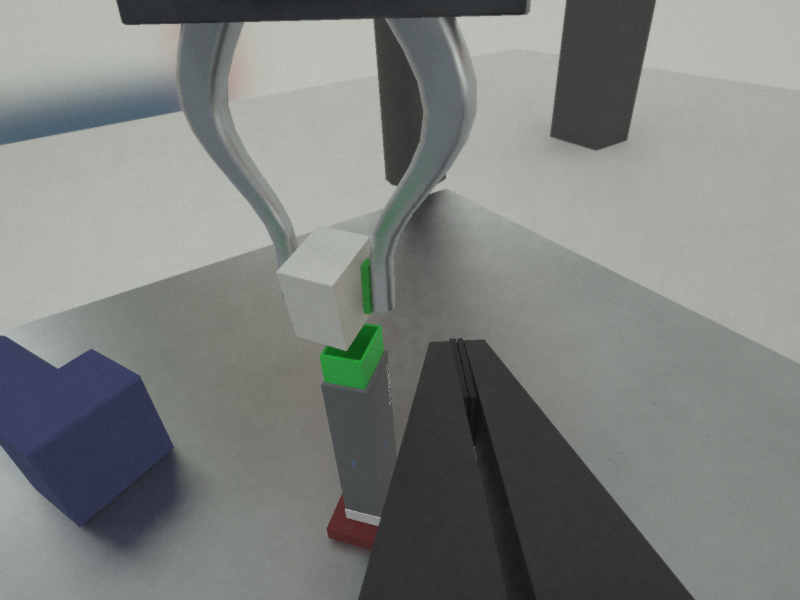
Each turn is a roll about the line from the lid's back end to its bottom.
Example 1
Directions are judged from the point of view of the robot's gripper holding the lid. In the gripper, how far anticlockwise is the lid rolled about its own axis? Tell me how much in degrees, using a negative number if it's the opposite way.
-7

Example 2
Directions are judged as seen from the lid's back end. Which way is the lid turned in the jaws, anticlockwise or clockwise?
clockwise
